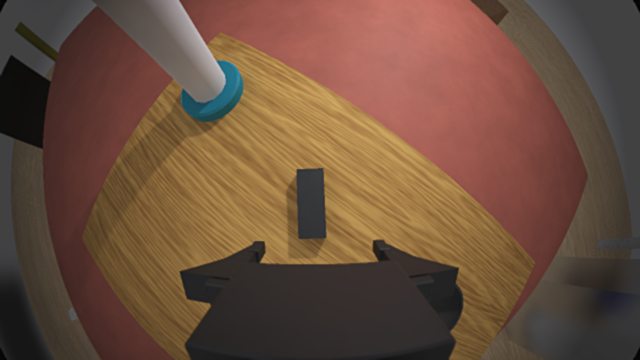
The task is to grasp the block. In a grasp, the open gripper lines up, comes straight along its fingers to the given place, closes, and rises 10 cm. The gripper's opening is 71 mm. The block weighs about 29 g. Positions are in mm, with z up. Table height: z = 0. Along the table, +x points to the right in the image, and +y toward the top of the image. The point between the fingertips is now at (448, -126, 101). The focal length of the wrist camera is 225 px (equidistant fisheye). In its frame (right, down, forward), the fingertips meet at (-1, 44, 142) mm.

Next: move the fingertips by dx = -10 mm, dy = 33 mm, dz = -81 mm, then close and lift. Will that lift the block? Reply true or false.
false

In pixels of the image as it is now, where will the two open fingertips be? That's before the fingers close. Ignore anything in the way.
(275, 205) and (344, 204)

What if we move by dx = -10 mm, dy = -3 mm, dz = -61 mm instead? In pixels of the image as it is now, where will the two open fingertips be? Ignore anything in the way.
(270, 241) and (346, 241)

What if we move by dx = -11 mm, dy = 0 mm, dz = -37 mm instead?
(262, 241) and (348, 240)

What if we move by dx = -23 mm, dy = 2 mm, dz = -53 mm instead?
(254, 236) and (333, 237)
